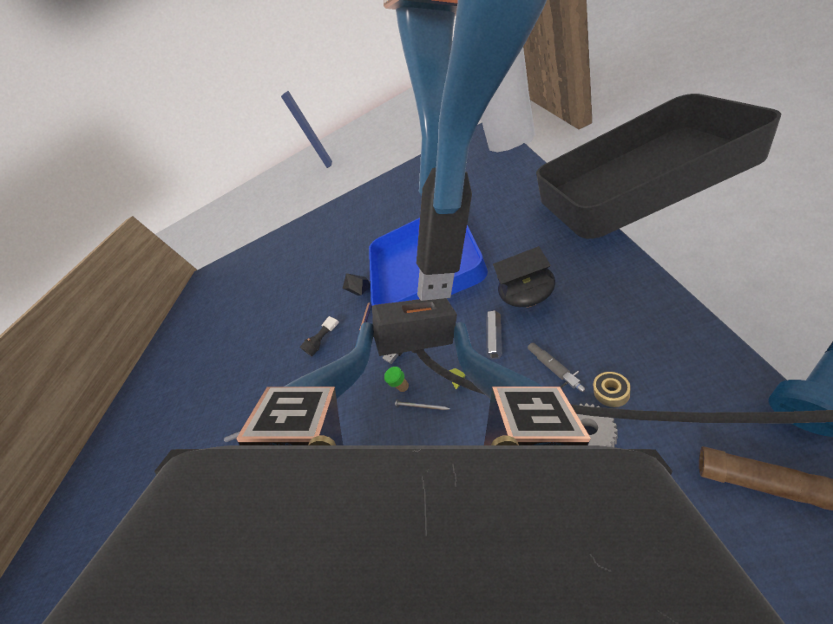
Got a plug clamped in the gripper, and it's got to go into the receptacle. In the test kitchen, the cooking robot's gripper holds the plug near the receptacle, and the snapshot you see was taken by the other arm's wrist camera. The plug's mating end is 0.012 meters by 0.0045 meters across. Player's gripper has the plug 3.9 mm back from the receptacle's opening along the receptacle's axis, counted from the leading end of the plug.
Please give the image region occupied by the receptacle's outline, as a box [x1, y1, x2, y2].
[400, 301, 436, 313]
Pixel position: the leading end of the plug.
(433, 296)
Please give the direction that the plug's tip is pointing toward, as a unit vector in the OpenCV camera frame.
[-0.07, 0.83, 0.56]
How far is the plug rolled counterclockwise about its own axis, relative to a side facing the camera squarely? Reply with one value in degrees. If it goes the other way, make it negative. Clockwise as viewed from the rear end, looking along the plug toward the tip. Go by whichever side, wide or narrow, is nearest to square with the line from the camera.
23
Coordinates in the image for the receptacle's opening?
(418, 307)
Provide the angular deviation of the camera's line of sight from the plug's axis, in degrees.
59 degrees
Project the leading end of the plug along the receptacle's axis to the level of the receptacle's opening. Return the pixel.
(433, 304)
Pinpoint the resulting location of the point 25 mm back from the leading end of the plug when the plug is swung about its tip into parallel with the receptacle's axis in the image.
(440, 234)
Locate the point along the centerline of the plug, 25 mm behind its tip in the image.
(441, 232)
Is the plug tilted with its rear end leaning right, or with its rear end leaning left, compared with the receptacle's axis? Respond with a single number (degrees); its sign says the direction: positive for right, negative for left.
1
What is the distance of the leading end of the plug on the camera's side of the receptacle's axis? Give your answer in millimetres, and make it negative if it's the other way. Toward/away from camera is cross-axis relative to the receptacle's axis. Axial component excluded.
-2.4
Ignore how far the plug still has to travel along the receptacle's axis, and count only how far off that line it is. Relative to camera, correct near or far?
Near
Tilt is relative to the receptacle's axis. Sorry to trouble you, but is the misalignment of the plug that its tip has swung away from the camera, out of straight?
No
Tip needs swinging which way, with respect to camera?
Away from the camera.
